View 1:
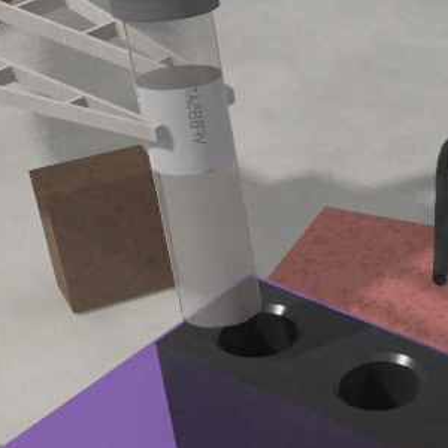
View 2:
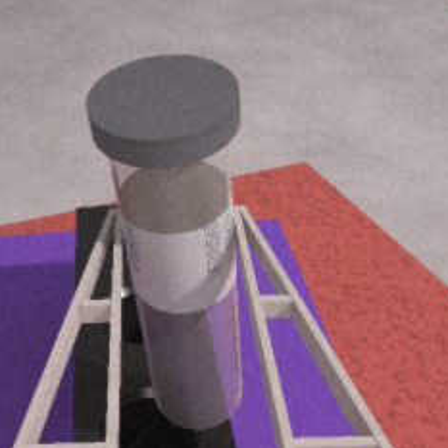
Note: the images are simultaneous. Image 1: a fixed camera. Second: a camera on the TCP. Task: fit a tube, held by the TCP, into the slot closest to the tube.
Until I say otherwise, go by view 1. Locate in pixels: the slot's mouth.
[258, 329]
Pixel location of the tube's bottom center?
[222, 312]
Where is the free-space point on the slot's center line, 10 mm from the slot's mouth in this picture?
[254, 303]
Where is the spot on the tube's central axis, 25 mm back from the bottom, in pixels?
[207, 233]
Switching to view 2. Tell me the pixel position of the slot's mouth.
[151, 427]
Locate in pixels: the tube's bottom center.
[198, 391]
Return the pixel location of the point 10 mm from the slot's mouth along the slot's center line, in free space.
[150, 402]
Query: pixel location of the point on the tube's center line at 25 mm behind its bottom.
[190, 332]
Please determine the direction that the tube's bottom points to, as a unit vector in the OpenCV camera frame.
[0.12, 0.77, 0.62]
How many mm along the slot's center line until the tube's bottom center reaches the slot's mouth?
13.9 mm
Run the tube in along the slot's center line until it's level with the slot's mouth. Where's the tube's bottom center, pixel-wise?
[197, 426]
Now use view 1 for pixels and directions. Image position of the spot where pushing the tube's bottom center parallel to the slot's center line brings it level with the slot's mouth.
[228, 349]
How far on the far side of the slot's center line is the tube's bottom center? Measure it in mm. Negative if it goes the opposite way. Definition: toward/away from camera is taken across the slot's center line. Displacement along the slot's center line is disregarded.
-8.3
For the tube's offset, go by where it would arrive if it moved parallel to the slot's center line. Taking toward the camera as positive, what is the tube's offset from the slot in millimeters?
8.3 mm
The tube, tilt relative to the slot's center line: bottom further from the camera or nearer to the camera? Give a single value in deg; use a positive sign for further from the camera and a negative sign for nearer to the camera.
-10
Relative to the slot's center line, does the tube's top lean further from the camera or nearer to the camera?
further
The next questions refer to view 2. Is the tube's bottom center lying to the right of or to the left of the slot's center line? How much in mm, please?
12.8 mm right
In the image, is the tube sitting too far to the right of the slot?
Yes
